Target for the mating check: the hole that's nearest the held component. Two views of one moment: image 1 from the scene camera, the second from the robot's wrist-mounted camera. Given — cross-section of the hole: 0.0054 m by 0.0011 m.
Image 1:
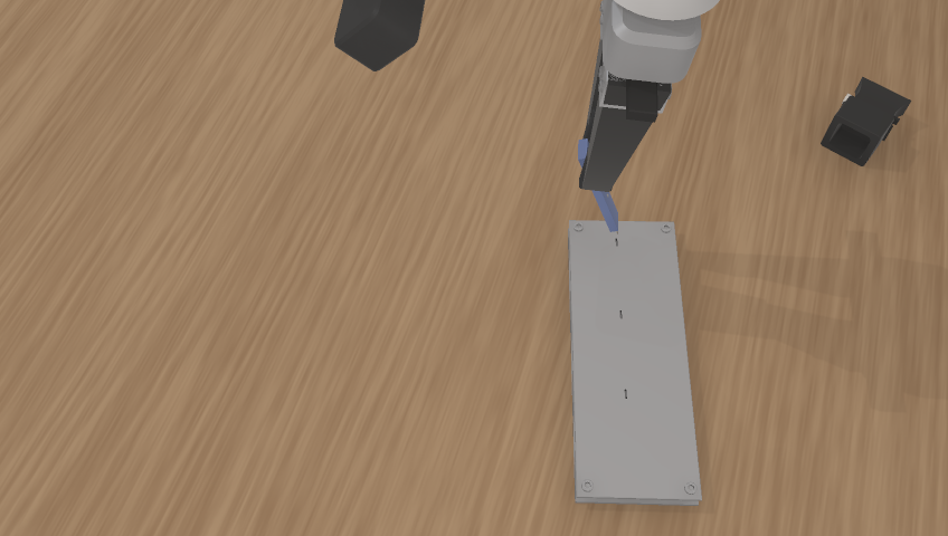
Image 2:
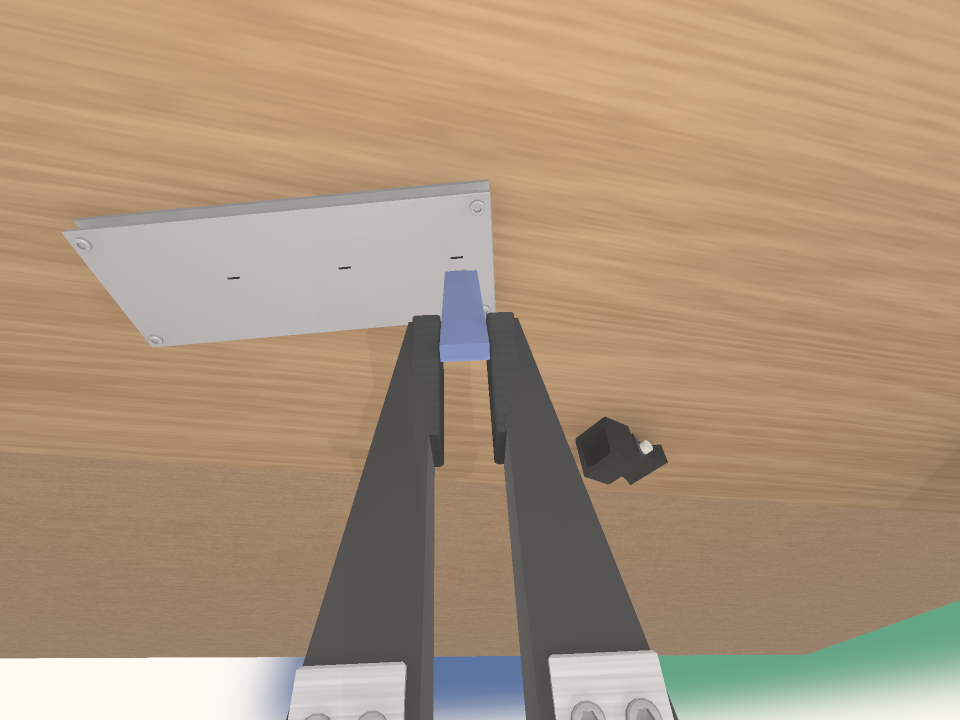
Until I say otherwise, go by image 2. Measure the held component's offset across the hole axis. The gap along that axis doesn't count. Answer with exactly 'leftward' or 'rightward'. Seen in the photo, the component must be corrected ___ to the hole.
leftward
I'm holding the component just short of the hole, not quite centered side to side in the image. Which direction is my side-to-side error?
Rightward.
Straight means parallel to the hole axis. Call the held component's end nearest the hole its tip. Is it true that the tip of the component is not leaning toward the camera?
Yes
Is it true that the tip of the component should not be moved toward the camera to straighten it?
No
